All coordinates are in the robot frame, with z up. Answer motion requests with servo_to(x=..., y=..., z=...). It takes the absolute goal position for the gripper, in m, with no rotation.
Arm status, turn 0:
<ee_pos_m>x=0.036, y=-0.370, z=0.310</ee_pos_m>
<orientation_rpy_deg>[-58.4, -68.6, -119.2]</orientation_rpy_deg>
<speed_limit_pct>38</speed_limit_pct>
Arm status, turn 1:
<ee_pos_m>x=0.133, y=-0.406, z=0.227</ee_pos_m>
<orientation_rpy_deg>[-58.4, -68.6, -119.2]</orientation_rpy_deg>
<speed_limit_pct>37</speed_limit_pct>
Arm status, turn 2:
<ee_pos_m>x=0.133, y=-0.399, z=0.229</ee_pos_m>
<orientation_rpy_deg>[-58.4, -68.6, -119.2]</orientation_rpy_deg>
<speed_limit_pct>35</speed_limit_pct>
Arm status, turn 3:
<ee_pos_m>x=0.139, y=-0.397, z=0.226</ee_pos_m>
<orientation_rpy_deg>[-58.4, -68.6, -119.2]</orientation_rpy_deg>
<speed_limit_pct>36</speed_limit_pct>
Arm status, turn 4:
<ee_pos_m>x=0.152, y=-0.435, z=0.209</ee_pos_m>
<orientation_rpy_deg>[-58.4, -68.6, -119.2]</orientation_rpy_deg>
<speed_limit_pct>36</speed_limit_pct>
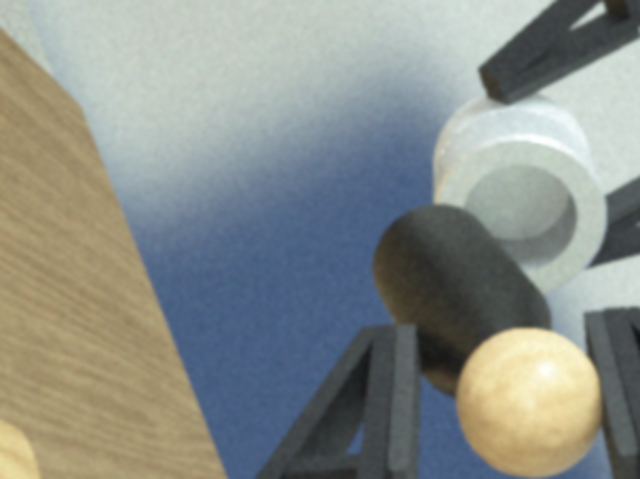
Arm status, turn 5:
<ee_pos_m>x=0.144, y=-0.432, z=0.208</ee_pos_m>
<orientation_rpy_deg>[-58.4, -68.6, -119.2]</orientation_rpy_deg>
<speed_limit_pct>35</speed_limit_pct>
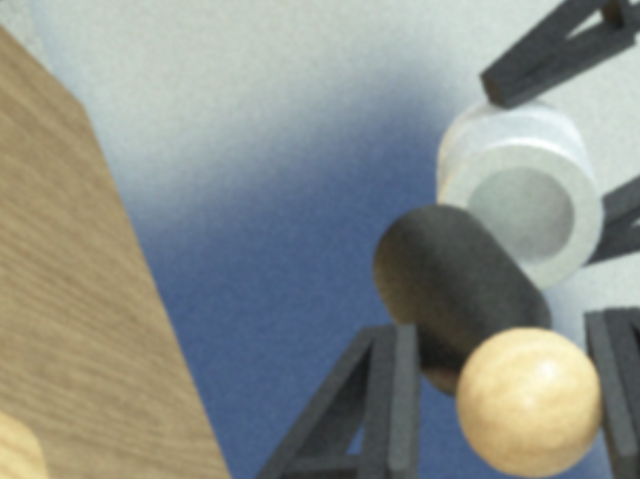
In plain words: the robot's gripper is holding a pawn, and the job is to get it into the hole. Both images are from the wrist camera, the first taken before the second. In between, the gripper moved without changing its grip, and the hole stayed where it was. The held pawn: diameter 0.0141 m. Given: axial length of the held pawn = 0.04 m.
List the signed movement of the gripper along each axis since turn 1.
x=0.011, y=-0.026, z=-0.019

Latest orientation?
[-58.4, -68.6, -119.2]

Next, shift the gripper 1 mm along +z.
servo_to(x=0.144, y=-0.432, z=0.209)
